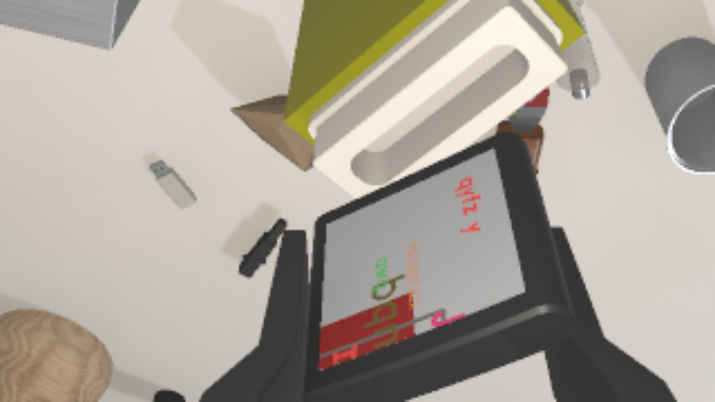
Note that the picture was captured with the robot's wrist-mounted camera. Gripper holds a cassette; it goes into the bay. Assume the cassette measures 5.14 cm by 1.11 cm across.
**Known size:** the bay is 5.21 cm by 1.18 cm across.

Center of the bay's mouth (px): x=436, y=119
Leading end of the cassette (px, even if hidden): x=419, y=190
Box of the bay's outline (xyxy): [342, 36, 537, 191]
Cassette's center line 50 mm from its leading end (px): x=434, y=373
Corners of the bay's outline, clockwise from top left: x=342, y=165, x=505, y=36, x=537, y=69, x=375, y=191
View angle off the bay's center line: 35 deg
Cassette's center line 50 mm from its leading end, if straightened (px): x=433, y=374
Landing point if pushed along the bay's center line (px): x=414, y=134
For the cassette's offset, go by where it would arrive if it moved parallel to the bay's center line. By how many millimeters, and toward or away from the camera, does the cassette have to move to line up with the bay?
3.7 mm toward the camera.
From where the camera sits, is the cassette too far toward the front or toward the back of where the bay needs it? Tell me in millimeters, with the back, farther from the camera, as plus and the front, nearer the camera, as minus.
+3.7 mm
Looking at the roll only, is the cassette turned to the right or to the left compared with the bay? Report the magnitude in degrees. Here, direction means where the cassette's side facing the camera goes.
Right, 14 deg
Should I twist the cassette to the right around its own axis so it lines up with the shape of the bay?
No
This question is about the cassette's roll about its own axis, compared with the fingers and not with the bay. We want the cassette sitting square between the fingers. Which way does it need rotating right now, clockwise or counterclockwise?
It needs rotating clockwise, by 31°.
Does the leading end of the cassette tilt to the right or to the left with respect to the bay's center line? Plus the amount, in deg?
0 deg
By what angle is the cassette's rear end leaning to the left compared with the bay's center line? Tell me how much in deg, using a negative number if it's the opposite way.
0
